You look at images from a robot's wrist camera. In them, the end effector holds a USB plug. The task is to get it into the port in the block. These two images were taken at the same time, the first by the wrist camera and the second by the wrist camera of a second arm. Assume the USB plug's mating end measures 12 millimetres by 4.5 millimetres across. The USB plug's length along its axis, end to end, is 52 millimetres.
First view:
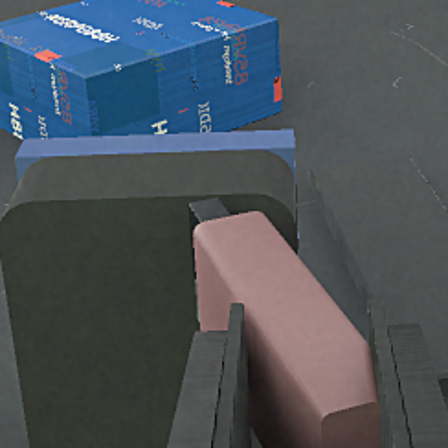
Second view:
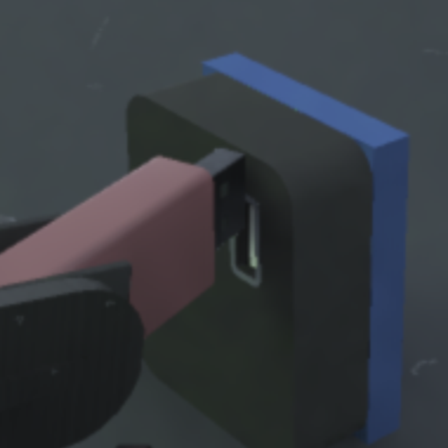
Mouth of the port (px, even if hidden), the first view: [220, 282]
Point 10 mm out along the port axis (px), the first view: [216, 320]
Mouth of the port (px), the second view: [244, 237]
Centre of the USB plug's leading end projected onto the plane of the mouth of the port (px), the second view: [238, 185]
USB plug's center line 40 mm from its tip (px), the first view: [310, 394]
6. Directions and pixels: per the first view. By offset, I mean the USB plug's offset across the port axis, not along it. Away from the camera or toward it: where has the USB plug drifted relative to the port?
Toward it
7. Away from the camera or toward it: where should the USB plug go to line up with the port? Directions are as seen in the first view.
Away from it
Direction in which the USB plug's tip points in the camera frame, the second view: [0.46, -0.33, 0.82]
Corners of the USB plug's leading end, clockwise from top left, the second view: [219, 146], [245, 153], [246, 227], [220, 220]
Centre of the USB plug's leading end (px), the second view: [233, 187]
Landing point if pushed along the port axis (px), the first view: [206, 234]
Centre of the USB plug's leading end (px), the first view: [205, 237]
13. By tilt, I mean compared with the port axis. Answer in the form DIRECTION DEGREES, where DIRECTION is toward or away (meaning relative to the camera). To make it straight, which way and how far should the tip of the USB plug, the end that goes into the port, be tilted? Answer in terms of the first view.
toward 4
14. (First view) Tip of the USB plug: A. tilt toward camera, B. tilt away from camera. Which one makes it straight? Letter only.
A
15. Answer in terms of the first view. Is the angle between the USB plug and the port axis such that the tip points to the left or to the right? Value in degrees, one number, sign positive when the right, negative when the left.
-20
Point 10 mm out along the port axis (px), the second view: [189, 259]
